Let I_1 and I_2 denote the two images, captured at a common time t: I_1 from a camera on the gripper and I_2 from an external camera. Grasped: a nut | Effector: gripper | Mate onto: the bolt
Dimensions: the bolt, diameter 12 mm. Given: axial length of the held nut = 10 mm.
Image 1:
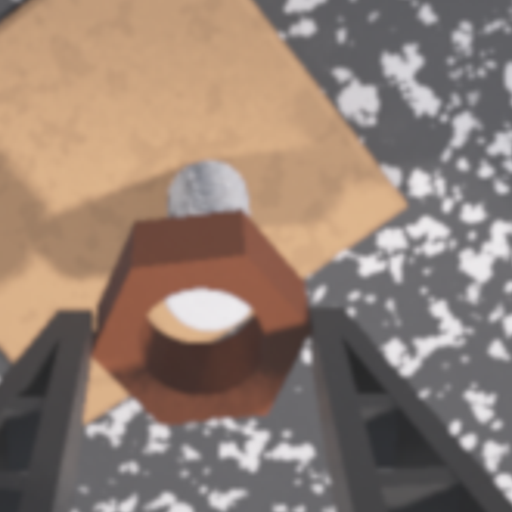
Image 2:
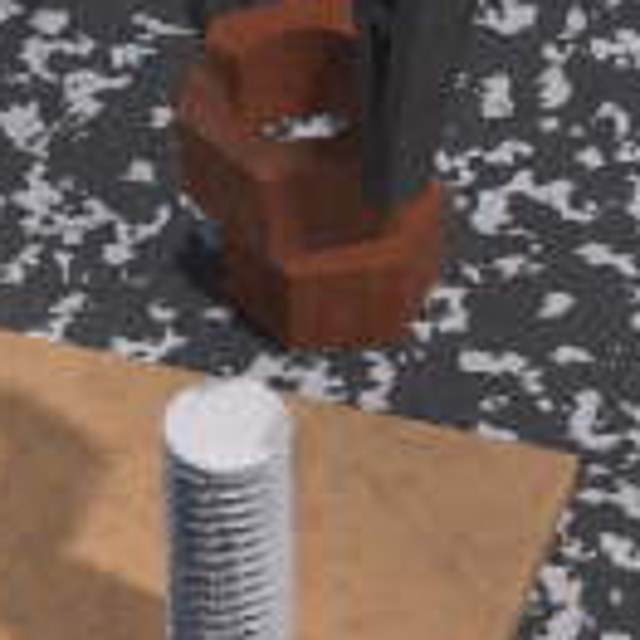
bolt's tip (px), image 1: [210, 290]
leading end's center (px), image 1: [200, 292]
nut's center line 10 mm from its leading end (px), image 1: [201, 343]
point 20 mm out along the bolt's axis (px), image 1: [211, 364]
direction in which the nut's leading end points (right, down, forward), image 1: [-0.02, -0.29, 0.96]
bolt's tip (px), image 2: [226, 421]
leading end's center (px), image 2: [312, 169]
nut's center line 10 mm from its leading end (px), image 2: [302, 84]
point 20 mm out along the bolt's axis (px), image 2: [224, 250]
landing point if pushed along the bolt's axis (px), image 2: [311, 365]
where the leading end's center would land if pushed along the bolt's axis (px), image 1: [199, 215]
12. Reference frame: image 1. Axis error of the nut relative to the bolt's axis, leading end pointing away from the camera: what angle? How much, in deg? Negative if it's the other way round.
-6.3
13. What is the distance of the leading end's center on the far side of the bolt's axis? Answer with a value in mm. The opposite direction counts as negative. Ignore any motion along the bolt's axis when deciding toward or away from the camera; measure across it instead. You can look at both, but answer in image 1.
-10.1
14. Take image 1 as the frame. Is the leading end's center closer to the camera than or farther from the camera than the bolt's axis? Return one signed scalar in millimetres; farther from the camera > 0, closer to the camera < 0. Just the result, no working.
-10.1
